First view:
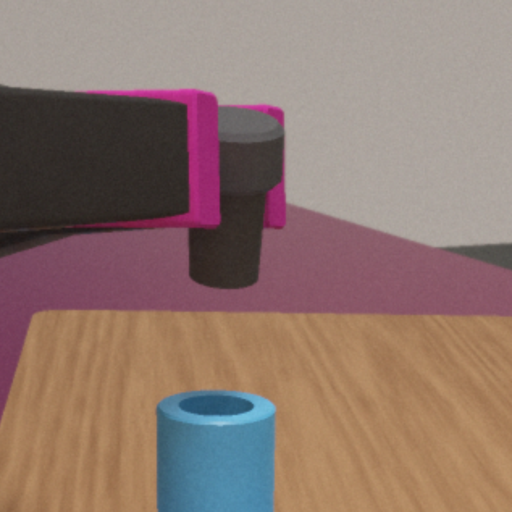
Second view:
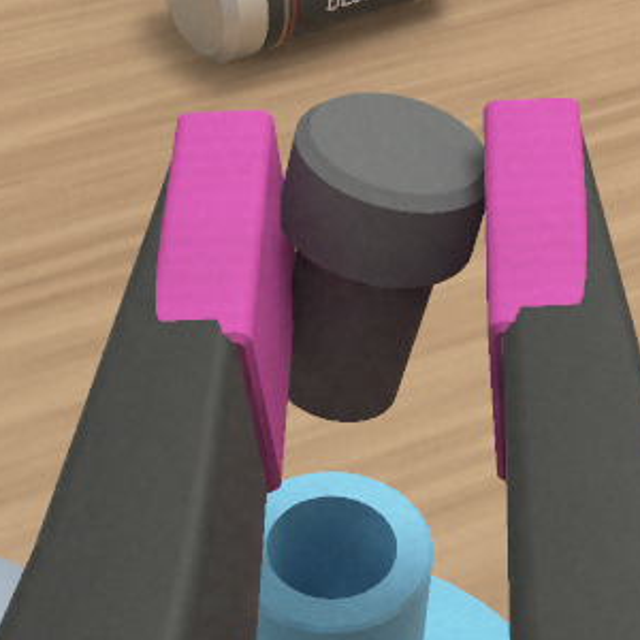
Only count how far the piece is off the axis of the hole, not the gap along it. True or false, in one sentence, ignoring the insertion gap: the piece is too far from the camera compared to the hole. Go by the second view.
True, it is too far from the camera.
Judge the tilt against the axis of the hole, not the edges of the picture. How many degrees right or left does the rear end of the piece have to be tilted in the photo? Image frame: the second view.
8.8° left.
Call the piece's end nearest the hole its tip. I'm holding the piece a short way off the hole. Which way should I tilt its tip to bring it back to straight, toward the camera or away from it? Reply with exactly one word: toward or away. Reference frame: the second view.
away
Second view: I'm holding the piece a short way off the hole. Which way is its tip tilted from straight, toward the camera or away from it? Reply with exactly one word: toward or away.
toward
